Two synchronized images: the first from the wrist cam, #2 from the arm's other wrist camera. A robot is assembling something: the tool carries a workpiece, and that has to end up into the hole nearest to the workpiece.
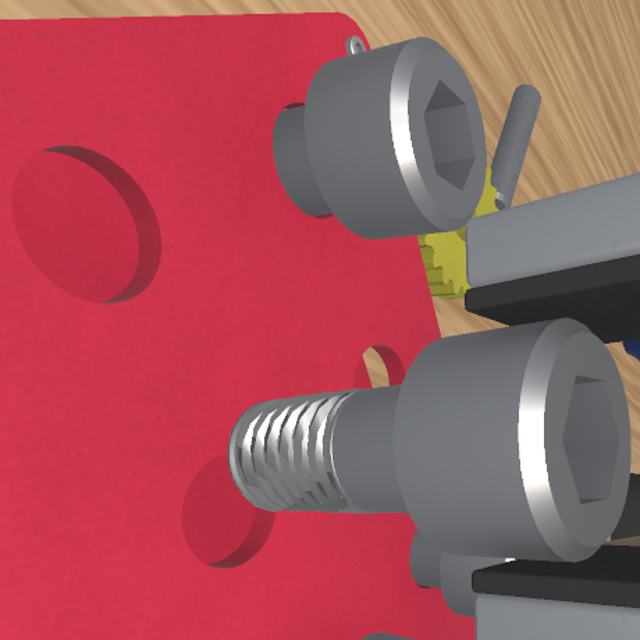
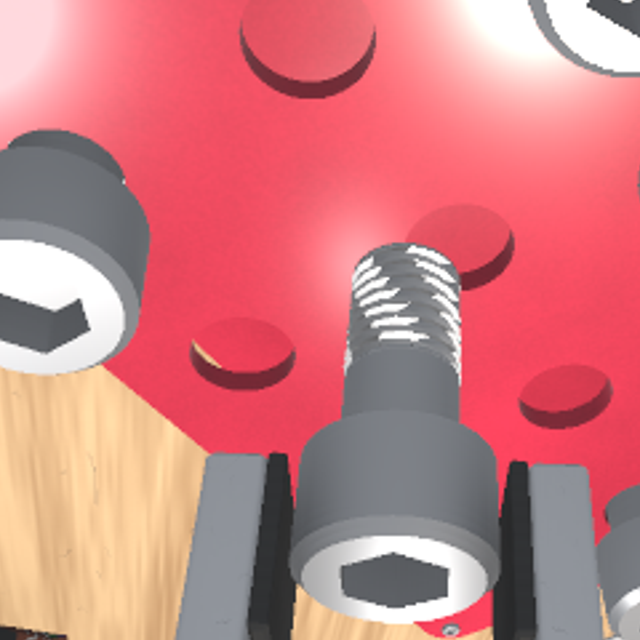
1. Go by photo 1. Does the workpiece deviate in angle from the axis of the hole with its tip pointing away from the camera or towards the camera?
away
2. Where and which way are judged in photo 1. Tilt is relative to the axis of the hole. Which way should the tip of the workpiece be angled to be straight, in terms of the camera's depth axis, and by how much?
Toward the camera, 6°
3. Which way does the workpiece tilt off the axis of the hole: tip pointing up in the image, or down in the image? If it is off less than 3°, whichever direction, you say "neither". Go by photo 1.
down
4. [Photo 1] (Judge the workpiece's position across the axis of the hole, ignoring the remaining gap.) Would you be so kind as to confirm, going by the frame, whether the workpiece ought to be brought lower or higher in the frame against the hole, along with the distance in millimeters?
Lower, 9 mm
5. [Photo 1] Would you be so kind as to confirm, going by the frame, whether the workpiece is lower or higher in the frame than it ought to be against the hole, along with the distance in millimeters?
Higher, 9 mm
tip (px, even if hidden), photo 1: (273, 455)
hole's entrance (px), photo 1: (232, 510)
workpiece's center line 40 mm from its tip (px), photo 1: (519, 443)
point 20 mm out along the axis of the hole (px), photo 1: (340, 526)
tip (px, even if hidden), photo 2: (406, 278)
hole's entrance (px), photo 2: (459, 249)
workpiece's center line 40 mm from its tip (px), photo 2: (397, 517)
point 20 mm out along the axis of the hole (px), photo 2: (474, 342)
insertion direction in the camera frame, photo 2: [-0.10, -0.73, 0.67]
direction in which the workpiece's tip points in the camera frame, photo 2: [0.00, -0.80, 0.61]
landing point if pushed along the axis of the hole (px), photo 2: (402, 247)
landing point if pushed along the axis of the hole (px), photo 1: (238, 452)
